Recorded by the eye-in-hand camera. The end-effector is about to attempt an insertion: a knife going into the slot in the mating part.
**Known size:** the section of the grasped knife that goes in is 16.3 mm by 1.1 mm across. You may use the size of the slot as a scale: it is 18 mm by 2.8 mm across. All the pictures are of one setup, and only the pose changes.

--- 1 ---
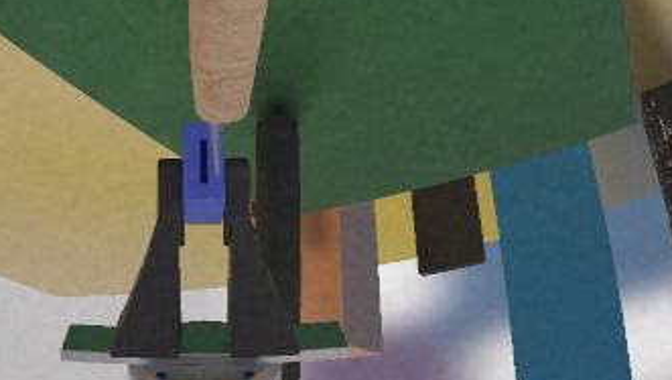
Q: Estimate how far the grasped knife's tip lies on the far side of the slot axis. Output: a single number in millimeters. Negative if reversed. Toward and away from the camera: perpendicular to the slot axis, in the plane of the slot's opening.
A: -5
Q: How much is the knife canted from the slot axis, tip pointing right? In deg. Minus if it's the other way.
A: 0
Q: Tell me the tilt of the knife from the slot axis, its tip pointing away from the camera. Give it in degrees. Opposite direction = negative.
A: +3
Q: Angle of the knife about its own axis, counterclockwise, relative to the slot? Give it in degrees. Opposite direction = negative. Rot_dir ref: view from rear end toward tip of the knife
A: +5
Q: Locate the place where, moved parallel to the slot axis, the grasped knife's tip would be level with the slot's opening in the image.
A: [213, 173]

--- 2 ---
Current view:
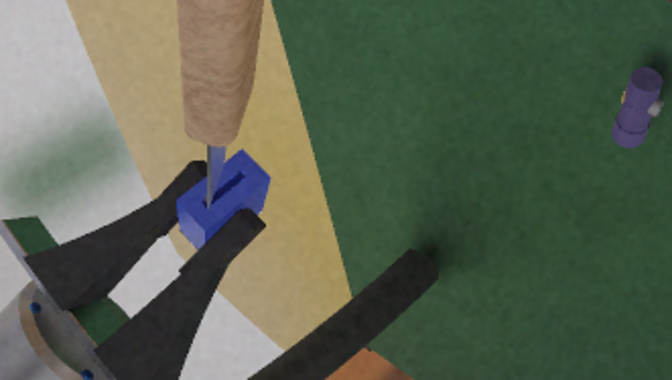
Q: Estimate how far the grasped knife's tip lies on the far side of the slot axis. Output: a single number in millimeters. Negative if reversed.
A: -3
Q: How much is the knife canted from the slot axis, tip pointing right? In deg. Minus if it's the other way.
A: 0
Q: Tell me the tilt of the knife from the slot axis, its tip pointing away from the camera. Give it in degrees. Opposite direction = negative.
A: 0
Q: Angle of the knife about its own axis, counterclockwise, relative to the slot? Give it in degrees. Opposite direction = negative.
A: +31
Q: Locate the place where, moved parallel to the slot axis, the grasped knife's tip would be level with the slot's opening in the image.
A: [215, 197]
